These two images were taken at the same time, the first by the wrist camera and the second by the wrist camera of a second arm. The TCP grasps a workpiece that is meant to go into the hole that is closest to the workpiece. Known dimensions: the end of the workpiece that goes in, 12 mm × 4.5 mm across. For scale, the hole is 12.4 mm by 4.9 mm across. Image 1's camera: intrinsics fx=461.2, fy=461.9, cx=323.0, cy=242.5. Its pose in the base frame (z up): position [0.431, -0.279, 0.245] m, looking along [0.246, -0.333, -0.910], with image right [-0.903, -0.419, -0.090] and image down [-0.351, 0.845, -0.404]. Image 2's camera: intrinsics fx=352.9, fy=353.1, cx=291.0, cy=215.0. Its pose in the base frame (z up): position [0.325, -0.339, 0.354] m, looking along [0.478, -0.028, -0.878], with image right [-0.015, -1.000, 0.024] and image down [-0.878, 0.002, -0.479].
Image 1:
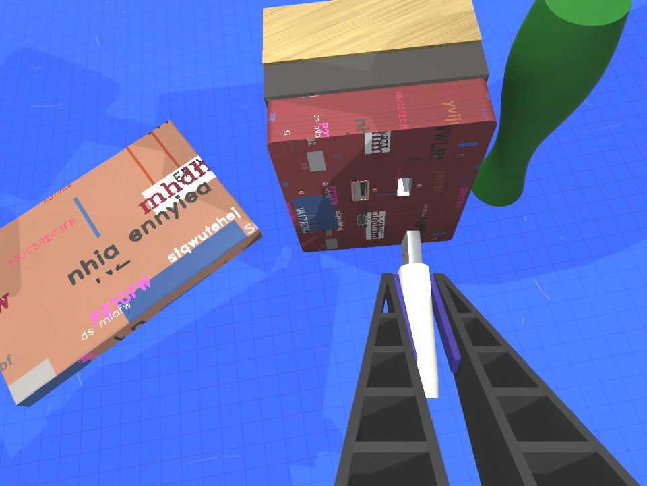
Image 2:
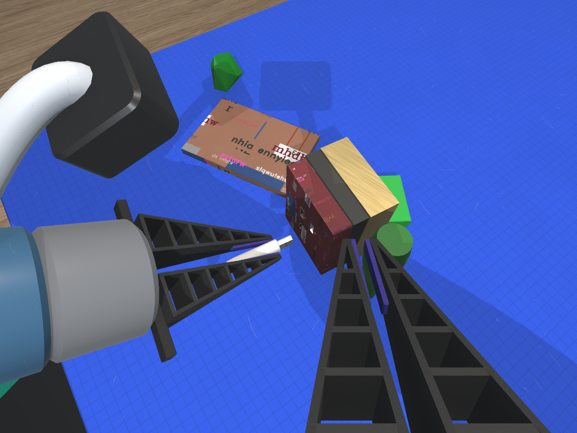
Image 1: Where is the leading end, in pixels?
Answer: [410, 236]
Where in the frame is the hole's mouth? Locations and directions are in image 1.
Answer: [404, 187]
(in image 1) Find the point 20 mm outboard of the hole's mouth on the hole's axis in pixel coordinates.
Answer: [411, 237]
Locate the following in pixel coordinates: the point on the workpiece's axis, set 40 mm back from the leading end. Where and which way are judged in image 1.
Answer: [418, 352]
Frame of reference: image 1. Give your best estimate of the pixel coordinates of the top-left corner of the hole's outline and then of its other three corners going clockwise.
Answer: [398, 178], [412, 177], [409, 195], [396, 196]
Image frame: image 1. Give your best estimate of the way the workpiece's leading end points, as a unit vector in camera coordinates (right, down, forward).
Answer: [0.00, -0.94, 0.35]
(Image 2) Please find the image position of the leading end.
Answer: [291, 239]
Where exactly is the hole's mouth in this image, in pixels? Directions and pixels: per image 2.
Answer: [311, 228]
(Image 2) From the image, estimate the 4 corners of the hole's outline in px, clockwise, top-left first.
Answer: [310, 222], [313, 227], [312, 234], [309, 229]
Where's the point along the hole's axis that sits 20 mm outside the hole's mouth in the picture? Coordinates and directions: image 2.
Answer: [290, 238]
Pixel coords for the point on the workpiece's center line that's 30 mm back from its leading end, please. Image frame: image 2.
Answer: [257, 254]
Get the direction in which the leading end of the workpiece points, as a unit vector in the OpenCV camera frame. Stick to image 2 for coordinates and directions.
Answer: [0.90, -0.39, 0.17]
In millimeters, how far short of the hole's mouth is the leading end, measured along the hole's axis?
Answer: 18.4 mm
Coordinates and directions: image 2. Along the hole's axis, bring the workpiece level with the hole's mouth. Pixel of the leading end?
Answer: [311, 229]
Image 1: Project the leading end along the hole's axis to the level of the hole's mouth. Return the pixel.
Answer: [403, 191]
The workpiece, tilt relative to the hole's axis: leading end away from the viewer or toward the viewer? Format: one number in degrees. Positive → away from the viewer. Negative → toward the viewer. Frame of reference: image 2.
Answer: -4.2
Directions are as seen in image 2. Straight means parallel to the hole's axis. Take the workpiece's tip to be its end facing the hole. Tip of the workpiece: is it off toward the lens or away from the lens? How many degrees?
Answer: Toward the lens, 4.2°
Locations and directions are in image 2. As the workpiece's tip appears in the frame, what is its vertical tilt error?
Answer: Tip tilted down
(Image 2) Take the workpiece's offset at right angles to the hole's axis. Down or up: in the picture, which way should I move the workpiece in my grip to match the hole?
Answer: up
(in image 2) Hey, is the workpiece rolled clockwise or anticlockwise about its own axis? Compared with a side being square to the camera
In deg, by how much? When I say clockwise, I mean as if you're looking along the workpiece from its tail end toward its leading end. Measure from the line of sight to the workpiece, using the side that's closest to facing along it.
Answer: Can't tell exactly from this view: probably between 11.0° anticlockwise and 43.0° anticlockwise. A closer look or another angle would help.
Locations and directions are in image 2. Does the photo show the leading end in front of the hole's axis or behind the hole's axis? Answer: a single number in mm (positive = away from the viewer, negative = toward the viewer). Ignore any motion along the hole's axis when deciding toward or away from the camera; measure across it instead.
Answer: 2.8
